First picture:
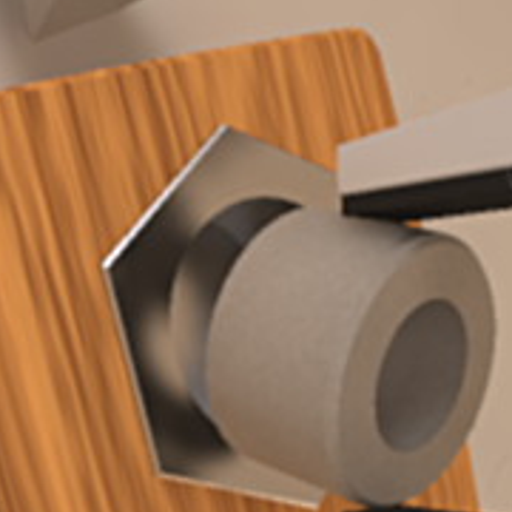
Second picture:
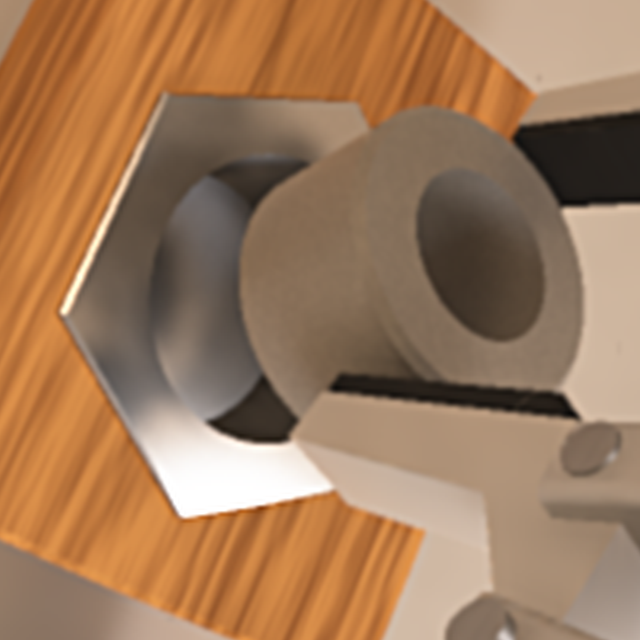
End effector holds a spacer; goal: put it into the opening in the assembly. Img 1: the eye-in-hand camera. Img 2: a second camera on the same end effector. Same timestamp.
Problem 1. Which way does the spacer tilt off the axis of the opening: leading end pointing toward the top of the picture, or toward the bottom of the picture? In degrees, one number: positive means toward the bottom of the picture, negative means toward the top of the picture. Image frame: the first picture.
-15
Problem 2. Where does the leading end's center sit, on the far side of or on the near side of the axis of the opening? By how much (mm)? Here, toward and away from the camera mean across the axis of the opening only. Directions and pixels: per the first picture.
3.9 mm to the near side
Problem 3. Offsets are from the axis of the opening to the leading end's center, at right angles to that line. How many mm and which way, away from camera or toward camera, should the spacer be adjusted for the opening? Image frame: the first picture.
3.9 mm away from the camera.
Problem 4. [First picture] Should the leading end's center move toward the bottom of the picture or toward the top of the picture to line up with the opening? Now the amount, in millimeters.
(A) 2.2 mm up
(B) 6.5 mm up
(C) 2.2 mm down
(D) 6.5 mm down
A
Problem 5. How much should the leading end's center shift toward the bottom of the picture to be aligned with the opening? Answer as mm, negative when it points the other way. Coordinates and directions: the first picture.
-2.2
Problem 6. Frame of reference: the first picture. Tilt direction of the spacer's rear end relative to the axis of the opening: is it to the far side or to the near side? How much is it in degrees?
10° to the far side
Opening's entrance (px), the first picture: (274, 320)
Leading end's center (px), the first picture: (300, 336)
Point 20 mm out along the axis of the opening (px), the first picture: (380, 315)
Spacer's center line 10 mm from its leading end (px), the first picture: (363, 357)
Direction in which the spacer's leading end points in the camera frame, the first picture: [-0.64, -0.25, 0.73]
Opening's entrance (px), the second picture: (275, 300)
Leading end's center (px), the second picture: (361, 309)
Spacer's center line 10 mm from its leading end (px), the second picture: (423, 281)
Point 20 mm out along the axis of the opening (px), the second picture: (392, 301)
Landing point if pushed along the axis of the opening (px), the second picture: (307, 308)
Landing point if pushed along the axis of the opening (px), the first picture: (251, 338)
